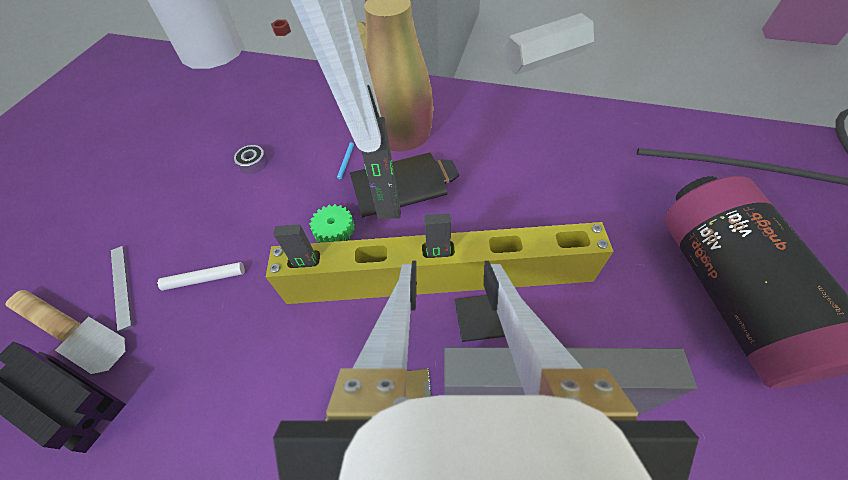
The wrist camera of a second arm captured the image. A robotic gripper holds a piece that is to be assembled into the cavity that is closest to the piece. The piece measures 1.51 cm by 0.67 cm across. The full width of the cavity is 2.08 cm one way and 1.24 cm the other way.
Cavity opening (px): (371, 254)
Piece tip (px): (389, 215)
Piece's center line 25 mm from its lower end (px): (383, 186)
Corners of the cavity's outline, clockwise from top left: (355, 247), (387, 244), (387, 261), (354, 263)
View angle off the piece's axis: 45 degrees
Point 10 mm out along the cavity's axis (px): (368, 245)
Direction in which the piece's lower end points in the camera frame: [0.08, 0.64, 0.76]
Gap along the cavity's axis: 7.7 mm
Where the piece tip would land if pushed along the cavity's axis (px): (390, 222)
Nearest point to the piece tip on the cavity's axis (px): (369, 247)

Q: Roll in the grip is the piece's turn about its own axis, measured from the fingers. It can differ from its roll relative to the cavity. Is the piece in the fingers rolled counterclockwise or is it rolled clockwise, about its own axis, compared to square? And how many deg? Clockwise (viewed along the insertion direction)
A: 6 degrees clockwise

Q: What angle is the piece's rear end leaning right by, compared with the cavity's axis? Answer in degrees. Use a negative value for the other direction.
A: 0

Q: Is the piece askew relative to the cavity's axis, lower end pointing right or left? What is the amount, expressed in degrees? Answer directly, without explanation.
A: 0 degrees

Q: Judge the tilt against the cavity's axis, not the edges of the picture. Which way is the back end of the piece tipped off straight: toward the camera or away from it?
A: The back end is tipped away from the camera.

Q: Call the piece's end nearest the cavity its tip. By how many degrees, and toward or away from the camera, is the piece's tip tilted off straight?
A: 7 degrees, toward the camera.

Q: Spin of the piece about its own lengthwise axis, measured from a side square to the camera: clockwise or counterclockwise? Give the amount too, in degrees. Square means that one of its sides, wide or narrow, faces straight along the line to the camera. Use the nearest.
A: 14 degrees clockwise

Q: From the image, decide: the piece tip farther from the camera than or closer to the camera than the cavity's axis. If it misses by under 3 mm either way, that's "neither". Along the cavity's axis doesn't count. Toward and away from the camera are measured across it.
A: Farther

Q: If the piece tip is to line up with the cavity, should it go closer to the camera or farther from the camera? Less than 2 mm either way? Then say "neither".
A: Closer
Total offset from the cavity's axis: 27.7 mm
